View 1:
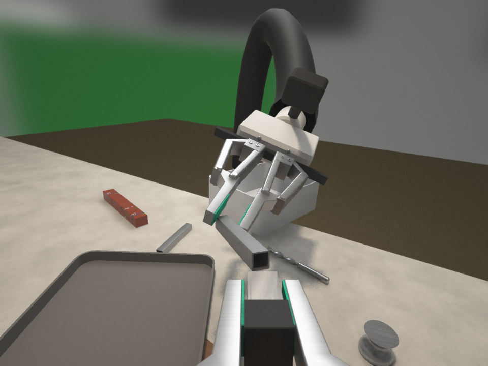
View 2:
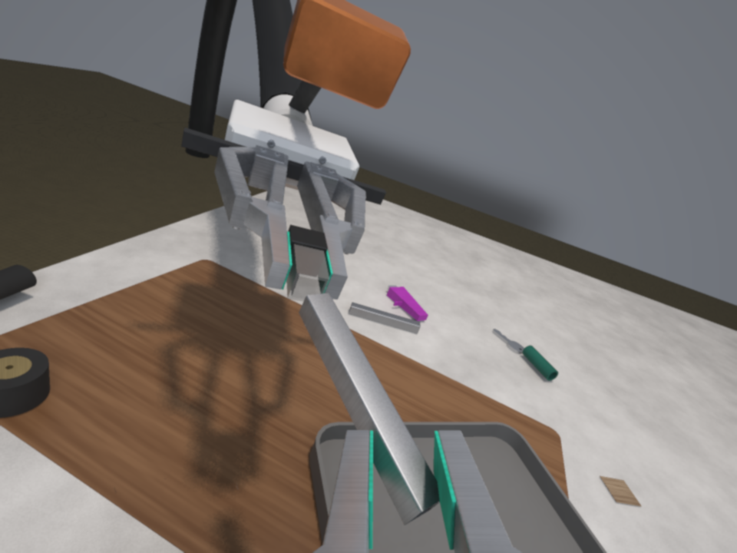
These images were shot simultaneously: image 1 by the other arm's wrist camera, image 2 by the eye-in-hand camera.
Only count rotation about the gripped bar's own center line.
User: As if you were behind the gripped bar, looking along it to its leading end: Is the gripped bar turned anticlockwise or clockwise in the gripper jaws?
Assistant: clockwise

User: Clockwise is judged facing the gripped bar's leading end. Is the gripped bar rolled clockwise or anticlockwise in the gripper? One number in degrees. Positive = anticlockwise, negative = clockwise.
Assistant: 27

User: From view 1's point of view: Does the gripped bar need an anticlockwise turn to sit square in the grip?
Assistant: no
